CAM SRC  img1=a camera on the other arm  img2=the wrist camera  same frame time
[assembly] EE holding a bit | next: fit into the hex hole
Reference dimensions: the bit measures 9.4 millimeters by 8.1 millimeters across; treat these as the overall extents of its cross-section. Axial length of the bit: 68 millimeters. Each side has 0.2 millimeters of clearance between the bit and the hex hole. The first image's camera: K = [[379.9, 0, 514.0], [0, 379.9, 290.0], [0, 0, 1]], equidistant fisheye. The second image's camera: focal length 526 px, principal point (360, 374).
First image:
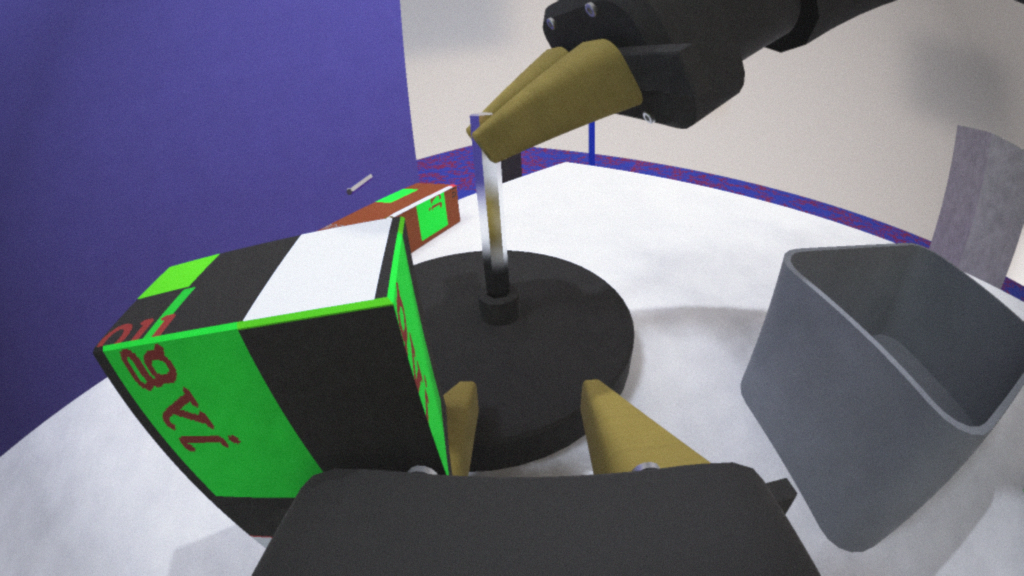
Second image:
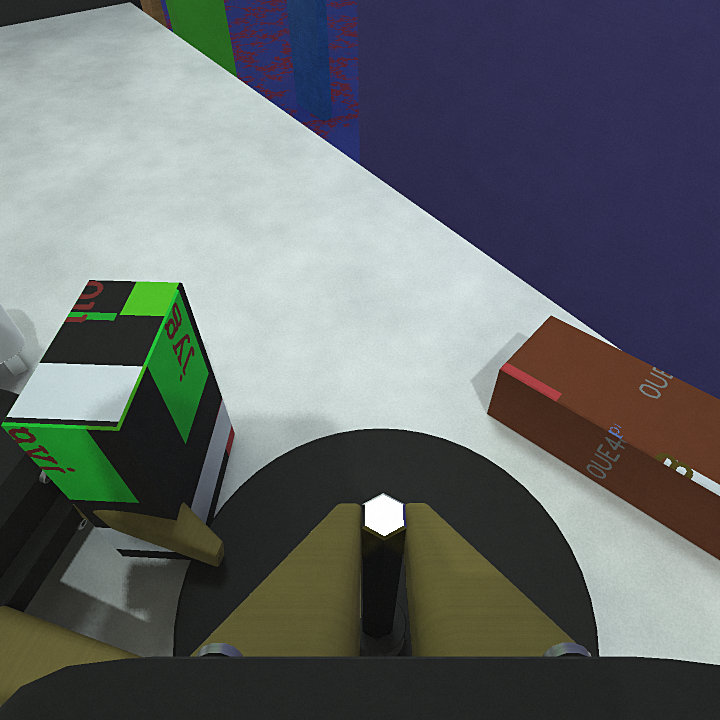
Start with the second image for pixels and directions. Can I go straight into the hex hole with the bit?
Yes. It's lined up and straight, so push it straight in.
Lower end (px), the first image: (498, 289)
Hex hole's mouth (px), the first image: (498, 292)
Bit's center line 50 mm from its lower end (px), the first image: (487, 164)
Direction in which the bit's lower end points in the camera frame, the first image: [0.06, 0.86, 0.51]
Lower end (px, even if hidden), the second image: (377, 621)
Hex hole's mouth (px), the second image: (377, 622)
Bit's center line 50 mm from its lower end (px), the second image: (381, 552)
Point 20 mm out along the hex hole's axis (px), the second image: (378, 600)
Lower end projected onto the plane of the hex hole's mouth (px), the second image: (377, 622)
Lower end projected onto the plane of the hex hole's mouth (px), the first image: (498, 292)
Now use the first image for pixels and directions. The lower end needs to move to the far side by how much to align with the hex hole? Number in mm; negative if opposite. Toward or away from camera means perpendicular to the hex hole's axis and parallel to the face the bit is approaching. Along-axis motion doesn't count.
0
